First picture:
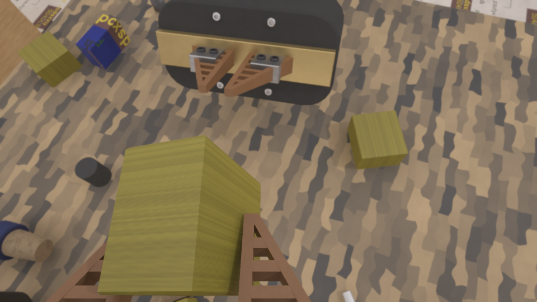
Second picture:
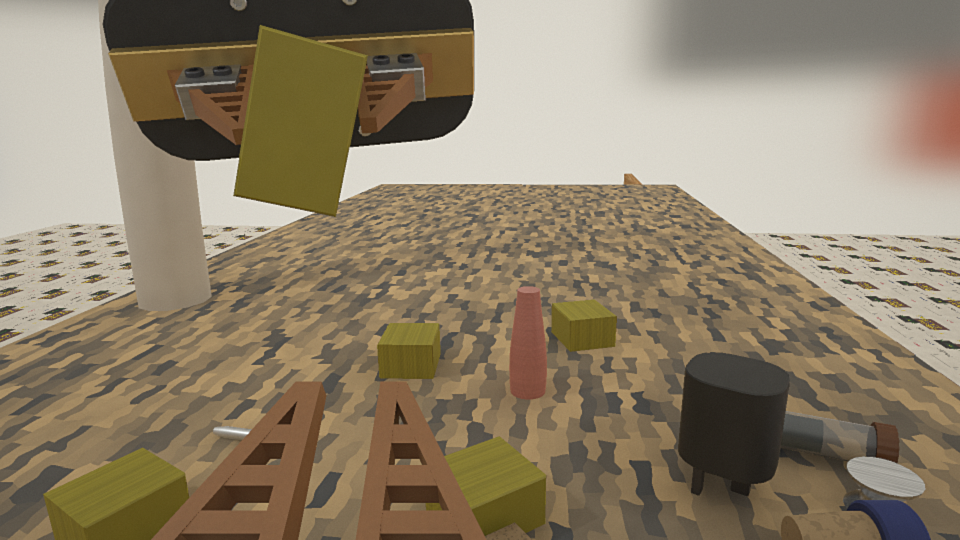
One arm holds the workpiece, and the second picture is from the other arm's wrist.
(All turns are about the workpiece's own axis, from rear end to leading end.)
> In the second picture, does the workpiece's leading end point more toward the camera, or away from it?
Toward

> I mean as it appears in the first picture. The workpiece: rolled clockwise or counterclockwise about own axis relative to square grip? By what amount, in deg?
Counterclockwise, 19°
